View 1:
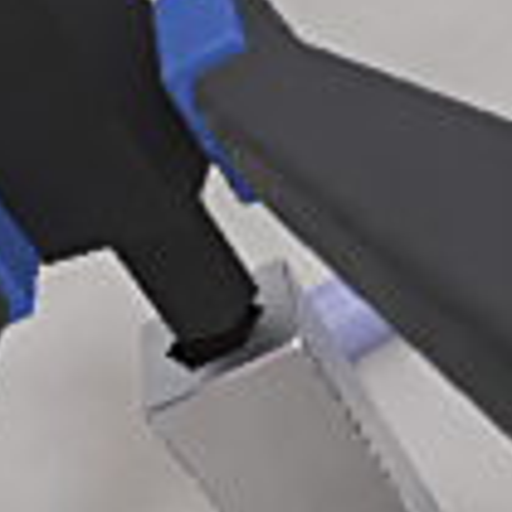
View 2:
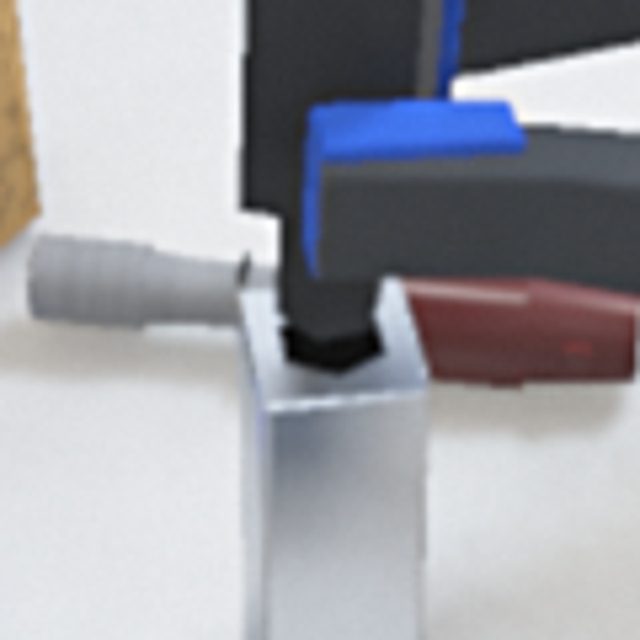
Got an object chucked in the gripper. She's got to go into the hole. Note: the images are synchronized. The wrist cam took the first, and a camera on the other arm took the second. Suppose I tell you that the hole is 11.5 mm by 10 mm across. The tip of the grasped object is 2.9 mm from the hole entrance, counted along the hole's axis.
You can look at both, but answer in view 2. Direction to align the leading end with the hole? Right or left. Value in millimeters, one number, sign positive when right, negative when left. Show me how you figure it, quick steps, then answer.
Leading end at [328, 305], hole at [331, 339]
Gap along the axis ≈ 2.9 mm
Pushed straight in, it lands at [328, 329]
Its miss has a component of 3.1 px left
Scale that way ≈ 10.43 px/mm
Offset = 3.1 / 10.43 = 0.3 mm
So: 0.3

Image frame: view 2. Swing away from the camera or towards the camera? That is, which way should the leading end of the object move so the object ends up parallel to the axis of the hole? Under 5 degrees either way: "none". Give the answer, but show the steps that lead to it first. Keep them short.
If it were straight, the object would be seen about 52° from end-on
It's seen about 52° from end-on
Its upper end leans 52 - 52 = 0°
So: none

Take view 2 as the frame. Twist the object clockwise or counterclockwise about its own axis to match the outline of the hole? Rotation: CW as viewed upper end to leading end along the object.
Counterclockwise

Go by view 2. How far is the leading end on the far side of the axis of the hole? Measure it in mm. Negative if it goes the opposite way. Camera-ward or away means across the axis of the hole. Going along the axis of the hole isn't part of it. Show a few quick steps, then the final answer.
View 2: leading end at [328, 305], hole at [331, 339]
View 1: leading end at [214, 304], hole at [214, 331]
Let g be the gap along the axis, d the offset away from view 2's camera, and s the offset to the right in view 2
s ≈ -0.3 mm
In view 2 it looks 3.2 mm out along the axis: 0.78 g + 0.63 d = 3.2
In view 1 it looks 1.5 mm across the axis (right is positive): 0.91 d - 0.41 s = 1.5
Solving: g = 2.9 mm, d = 1.5 mm
So: 1.5
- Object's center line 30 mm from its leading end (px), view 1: [52, 71]
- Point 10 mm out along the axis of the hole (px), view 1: [165, 260]
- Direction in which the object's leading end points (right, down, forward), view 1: [0.51, 0.80, 0.31]
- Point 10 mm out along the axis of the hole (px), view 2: [332, 255]
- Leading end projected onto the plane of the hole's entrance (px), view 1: [227, 324]

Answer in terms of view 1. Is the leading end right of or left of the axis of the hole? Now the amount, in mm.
Right, 1.5 mm

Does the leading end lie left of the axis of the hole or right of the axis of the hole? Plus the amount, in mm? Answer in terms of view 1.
Right, 1.5 mm
